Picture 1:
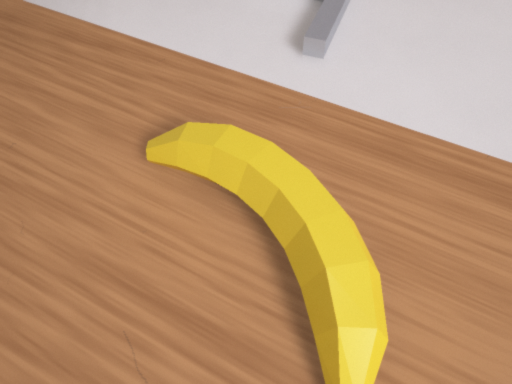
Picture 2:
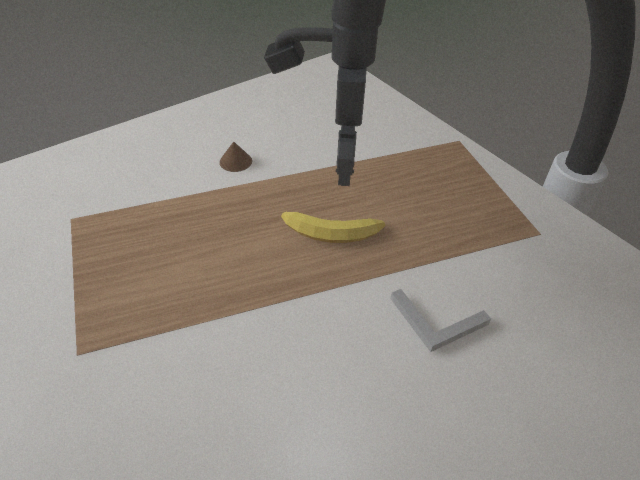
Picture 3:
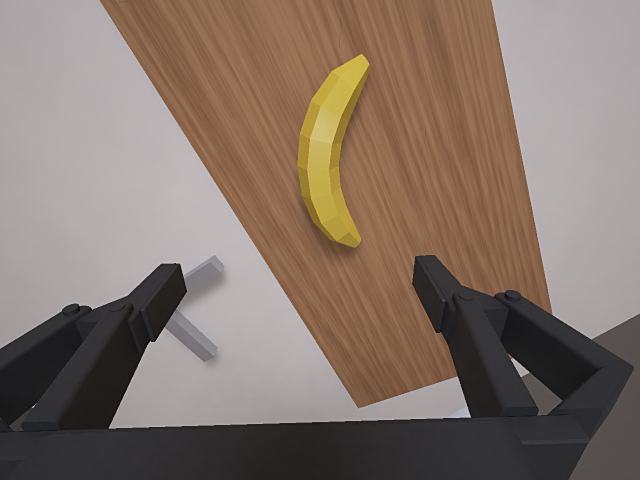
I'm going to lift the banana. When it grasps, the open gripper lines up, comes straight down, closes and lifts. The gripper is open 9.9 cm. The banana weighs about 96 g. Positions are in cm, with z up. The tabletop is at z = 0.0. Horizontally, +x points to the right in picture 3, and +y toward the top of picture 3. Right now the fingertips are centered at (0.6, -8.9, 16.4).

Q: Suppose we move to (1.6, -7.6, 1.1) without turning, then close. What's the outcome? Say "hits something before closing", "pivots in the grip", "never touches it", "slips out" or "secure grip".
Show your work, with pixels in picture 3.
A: Open fingertips: (260, 167) and (376, 164)
Their height above the table: 1.1 cm
Way in: clear.
The fingers overlap it by 1.9 cm from their tips.
Width at the pads: 3.5 cm
Once gripped, the pads press on it head-on.
Weight: about 96 g
Center of mass: (328, 165), 0.8 cm horizontally from the middle of where it's gripped
The pads can hold that.
Answer: secure grip
